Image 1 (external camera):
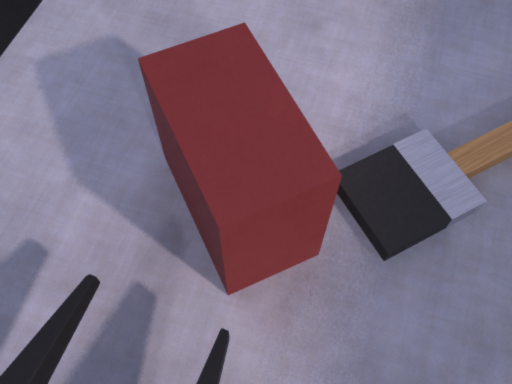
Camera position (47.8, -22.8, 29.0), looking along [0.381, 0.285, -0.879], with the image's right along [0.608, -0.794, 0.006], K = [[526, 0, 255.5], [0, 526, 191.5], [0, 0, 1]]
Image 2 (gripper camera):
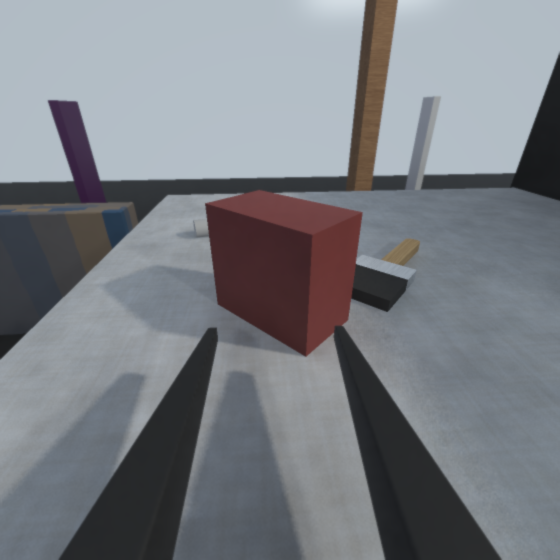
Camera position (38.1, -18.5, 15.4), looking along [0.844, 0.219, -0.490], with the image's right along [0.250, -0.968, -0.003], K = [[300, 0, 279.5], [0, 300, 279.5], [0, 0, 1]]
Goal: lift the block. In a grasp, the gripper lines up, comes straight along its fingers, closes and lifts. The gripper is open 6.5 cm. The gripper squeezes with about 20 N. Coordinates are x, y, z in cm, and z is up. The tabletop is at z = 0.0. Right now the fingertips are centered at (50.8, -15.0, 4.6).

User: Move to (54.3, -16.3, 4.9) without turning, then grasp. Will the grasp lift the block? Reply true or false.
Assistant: false
